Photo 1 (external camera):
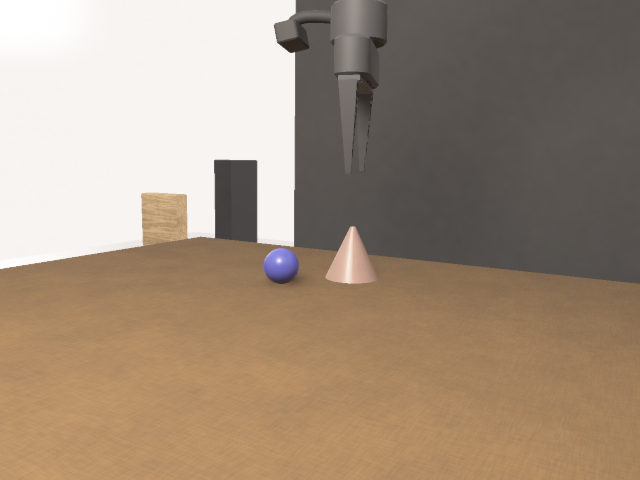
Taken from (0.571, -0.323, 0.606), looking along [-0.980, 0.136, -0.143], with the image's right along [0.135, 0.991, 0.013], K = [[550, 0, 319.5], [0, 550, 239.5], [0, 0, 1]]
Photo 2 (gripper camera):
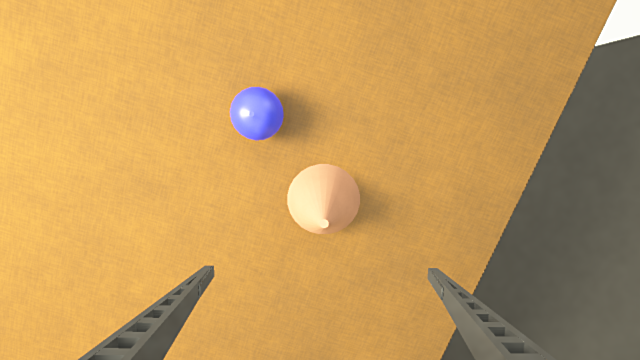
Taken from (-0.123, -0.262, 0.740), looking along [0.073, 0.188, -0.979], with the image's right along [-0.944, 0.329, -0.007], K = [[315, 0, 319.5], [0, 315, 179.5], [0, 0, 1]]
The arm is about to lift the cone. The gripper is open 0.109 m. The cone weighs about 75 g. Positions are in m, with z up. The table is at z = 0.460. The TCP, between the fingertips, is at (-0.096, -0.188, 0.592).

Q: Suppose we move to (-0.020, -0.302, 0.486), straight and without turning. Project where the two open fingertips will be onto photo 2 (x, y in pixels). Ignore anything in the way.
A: (115, 109) and (252, 110)

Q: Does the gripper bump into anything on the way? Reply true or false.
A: true

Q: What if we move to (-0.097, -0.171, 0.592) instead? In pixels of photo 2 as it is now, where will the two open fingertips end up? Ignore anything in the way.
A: (229, 298) and (438, 301)

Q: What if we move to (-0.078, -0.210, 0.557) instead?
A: (191, 220) and (369, 222)

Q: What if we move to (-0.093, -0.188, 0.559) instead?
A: (226, 245) and (404, 247)

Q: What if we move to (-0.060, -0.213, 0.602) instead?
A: (115, 257) and (346, 259)

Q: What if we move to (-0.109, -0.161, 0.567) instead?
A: (264, 282) and (445, 284)

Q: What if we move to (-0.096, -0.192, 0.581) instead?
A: (217, 253) and (418, 255)

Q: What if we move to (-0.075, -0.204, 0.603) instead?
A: (151, 264) and (382, 266)
